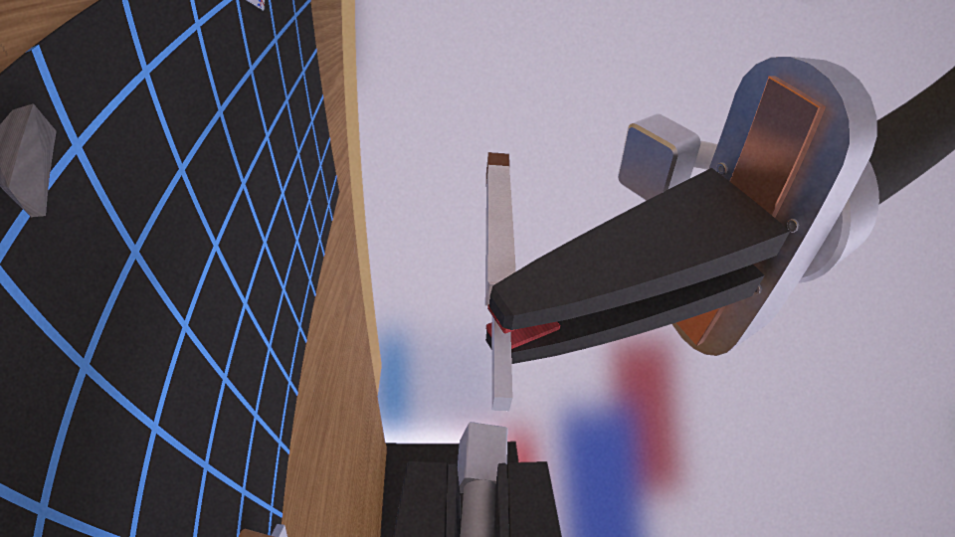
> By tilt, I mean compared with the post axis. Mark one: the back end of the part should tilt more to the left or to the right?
right
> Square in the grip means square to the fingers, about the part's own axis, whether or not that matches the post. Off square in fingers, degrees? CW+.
+13°
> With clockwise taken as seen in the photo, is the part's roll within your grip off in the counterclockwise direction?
No
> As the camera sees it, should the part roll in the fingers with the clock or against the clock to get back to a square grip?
against the clock
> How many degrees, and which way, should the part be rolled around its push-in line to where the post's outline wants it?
9° counterclockwise.
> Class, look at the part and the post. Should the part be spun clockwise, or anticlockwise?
anticlockwise
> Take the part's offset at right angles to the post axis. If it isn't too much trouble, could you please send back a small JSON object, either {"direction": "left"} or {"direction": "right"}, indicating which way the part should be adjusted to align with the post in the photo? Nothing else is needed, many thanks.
{"direction": "right"}
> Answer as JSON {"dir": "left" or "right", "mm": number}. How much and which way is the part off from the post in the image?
{"dir": "left", "mm": 5}
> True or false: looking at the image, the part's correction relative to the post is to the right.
True
